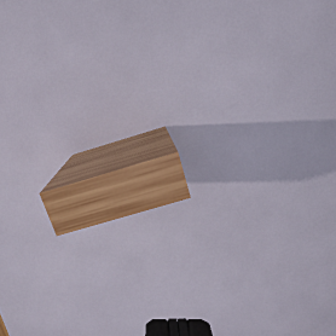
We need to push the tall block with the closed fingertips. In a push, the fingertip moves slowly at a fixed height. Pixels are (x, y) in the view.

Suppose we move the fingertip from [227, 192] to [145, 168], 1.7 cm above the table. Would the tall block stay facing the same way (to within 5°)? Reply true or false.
false
